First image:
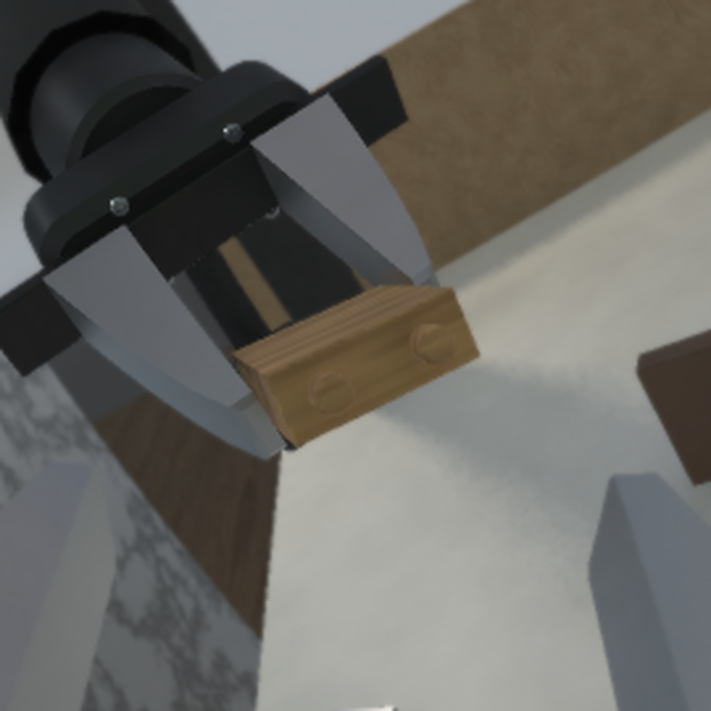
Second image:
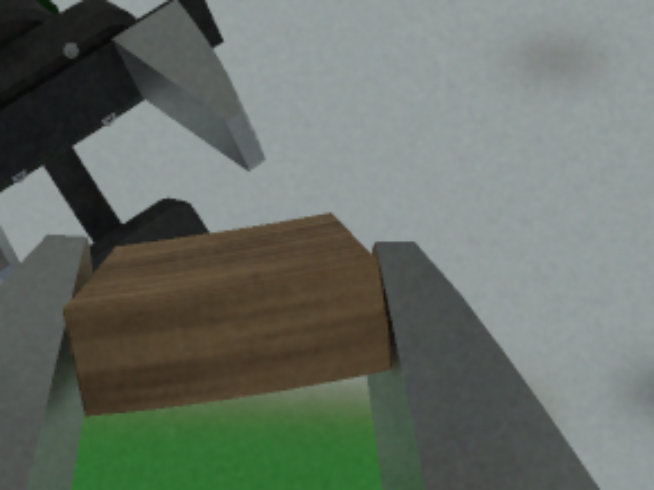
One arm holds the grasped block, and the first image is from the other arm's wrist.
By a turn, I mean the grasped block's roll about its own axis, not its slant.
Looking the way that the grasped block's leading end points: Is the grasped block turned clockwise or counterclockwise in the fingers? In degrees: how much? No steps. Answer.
10.5° counterclockwise
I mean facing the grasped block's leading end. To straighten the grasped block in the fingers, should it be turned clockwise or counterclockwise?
counterclockwise
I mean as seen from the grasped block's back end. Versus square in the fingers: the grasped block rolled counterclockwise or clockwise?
counterclockwise
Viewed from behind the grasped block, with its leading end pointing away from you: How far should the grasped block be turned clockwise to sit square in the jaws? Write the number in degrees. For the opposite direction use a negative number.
+10.5
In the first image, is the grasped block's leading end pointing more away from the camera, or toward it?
toward
